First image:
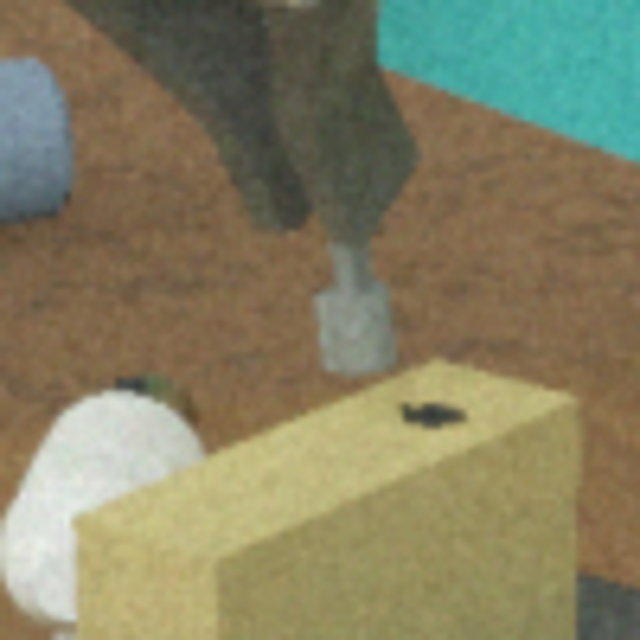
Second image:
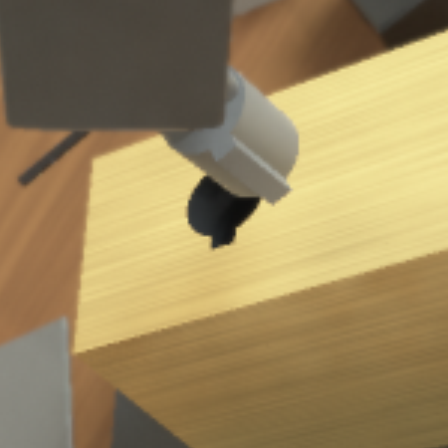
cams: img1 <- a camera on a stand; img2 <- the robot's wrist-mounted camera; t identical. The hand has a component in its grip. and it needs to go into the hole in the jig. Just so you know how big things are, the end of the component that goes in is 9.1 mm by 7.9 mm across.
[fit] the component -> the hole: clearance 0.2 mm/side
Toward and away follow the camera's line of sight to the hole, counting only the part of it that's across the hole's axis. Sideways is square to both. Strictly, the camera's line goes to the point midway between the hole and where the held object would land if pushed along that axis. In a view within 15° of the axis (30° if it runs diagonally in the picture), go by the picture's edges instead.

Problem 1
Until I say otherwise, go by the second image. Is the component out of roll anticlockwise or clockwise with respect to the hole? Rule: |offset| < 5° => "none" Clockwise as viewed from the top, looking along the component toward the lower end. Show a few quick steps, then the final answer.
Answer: Across its lower end, its midline runs from [224, 183] to [296, 127]
Matched to the hole, that would run from [220, 169] to [300, 141]
So it's rolled about 22° anticlockwise
=> anticlockwise
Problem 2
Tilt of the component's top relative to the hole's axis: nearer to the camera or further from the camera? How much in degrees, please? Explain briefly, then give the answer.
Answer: Lower end at [259, 155]
10 mm back along its center line: [198, 105]
If it were straight, that would be at [199, 85]
The difference has a component of 11.8 px nearer to the camera
At about 8.08 px/mm, that's 11.8 / 8.08 = 1.5 mm
Its top leans asin(1.5 / 10) = 9° that way, so its lower end points further from the camera
=> nearer, 9°
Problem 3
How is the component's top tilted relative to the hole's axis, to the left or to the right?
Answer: left
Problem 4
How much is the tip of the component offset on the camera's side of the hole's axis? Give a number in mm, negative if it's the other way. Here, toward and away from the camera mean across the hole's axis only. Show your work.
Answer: The second image: lower end at [259, 155], hole at [225, 197]
The first image: lower end at [367, 366], hole at [432, 415]
Let g be the gap along the axis, d the offset away from the second image's camera, and s the offset to the right in the second image
s ≈ 4.7 mm
In the second image it looks 0.5 mm out along the axis: 0.73 g + 0.68 d - 0.02 s = 0.5
In the first image it looks -8.0 mm across the axis (right is positive): 0.99 d - 0.1 s = -8.0
Solving: g = 7.9 mm, d = -7.6 mm
=> 7.6
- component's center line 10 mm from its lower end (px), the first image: [356, 286]
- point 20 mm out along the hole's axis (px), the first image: [432, 260]
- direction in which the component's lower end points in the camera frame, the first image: [0.16, 0.91, 0.38]
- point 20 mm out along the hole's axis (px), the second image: [104, 67]
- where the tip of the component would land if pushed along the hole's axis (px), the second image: [302, 205]
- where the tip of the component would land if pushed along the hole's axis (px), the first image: [368, 427]
